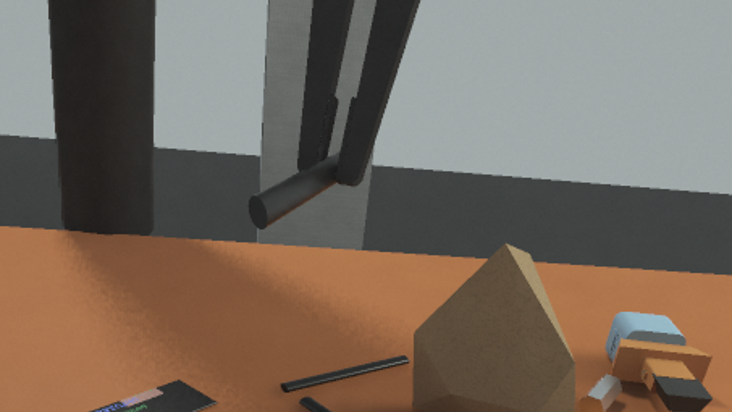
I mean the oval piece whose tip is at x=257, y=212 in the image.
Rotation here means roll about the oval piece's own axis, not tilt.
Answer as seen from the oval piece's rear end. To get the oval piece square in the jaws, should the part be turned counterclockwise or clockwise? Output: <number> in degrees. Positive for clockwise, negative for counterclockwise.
-20
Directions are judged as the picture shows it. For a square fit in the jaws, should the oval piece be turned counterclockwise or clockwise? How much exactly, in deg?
20 degrees clockwise
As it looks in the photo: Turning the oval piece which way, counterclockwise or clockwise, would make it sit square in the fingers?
clockwise
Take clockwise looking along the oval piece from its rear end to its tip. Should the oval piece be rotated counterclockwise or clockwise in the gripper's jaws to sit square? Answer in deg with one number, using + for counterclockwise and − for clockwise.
20
